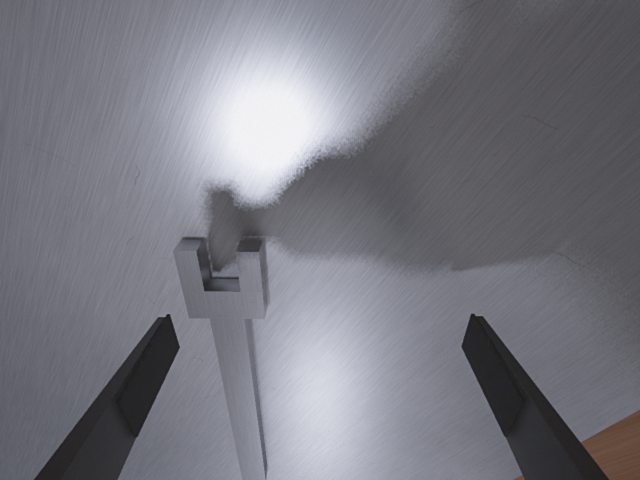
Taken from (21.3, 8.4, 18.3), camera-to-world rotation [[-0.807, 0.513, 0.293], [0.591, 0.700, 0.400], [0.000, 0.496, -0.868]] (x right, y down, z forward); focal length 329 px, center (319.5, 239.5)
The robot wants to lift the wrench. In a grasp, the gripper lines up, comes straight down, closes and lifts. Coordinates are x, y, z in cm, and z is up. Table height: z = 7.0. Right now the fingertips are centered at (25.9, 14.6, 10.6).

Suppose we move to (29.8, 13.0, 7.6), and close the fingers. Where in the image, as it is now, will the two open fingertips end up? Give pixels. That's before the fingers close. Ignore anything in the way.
(109, 293) and (333, 293)

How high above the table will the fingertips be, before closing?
0.6 cm

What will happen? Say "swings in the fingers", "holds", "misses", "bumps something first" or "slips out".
holds
